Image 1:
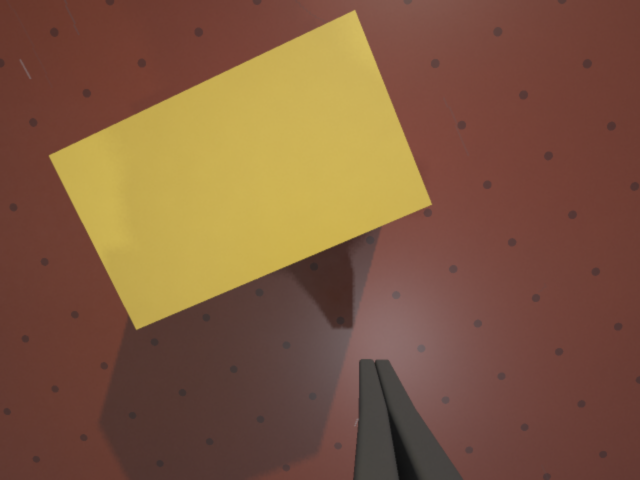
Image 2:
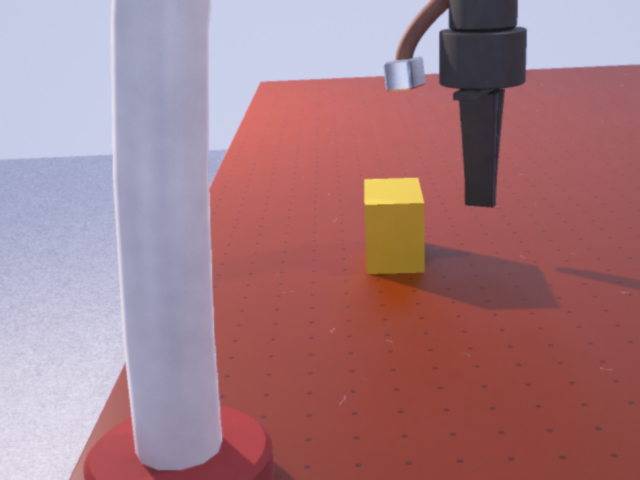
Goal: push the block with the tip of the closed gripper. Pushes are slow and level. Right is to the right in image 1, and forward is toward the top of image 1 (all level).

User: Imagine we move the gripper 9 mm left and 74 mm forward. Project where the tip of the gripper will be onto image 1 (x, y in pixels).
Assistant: (347, 143)

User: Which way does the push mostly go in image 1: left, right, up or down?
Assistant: up

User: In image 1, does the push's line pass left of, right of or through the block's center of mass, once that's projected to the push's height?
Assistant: Right of it

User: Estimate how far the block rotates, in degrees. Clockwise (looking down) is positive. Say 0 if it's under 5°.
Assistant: -38
